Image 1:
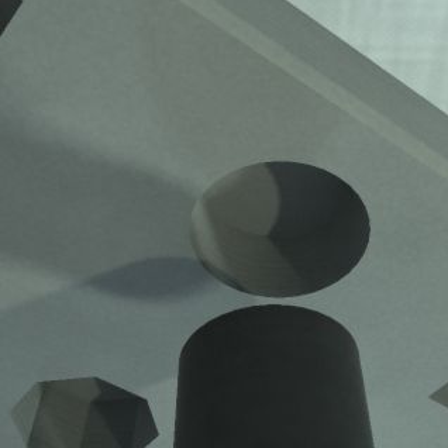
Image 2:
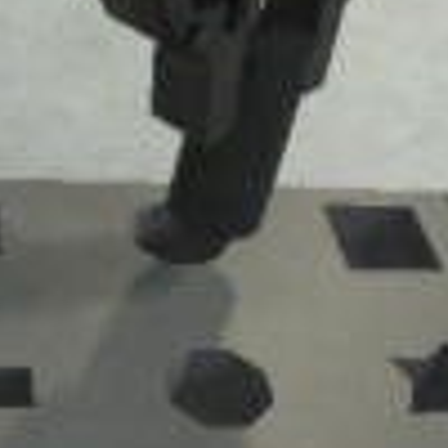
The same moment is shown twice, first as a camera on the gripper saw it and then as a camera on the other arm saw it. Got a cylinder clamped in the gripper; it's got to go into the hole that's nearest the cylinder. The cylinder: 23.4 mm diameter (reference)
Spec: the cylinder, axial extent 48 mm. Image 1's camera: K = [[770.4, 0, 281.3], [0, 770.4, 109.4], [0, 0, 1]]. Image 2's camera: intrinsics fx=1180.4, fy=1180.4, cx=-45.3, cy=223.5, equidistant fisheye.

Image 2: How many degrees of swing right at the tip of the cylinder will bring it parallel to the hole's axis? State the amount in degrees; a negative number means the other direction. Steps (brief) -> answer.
Tip at (214, 209)
30 mm back along its center line: (245, 102)
If it were straight, that would be at (237, 101)
The difference has a component of 7.8 px right
At about 4.51 px/mm, that's 7.8 / 4.51 = 1.7 mm
Its back end leans asin(1.7 / 30) = 3° that way, so its tip points left
Answer: 3

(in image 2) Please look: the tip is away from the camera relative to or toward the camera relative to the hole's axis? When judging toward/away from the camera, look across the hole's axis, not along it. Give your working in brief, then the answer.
Image 2: tip at (214, 209), hole at (179, 232)
Image 1: tip at (269, 364), hole at (279, 233)
Let g be the gap along the axis, d the offset away from image 2's camera, and s the offset to the right in image 2
s ≈ 7.2 mm
In image 2 it looks 7.1 mm out along the axis: 0.8 g + 0.6 d - 0.01 s = 7.1
In image 1 it looks 16.7 mm out along the axis: 0.67 g - 0.41 d + 0.62 s = 16.7
Solving: g = 14.1 mm, d = -6.8 mm
Answer: Toward

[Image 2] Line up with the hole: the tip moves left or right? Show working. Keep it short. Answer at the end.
Tip at (214, 209), hole at (179, 232)
Gap along the axis ≈ 14.1 mm
Pushed straight in, it lands at (204, 255)
Its miss has a component of 29.5 px right
Scale that way ≈ 4.07 px/mm
Offset = 29.5 / 4.07 = 7.2 mm
Answer: Left
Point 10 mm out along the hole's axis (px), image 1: (280, 287)
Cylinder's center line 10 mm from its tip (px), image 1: (272, 436)
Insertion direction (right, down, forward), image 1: [-0.01, -0.54, 0.84]
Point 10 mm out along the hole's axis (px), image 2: (185, 200)
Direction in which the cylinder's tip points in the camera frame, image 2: [-0.10, 0.78, 0.62]
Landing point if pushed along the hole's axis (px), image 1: (269, 284)

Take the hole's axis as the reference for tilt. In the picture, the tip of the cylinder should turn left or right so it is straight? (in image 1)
right

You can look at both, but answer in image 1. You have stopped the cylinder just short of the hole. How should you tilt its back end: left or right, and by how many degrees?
Left, 2°

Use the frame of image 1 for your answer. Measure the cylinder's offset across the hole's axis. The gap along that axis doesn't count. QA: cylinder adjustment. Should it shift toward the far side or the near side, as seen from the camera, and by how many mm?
Near side, 9.8 mm
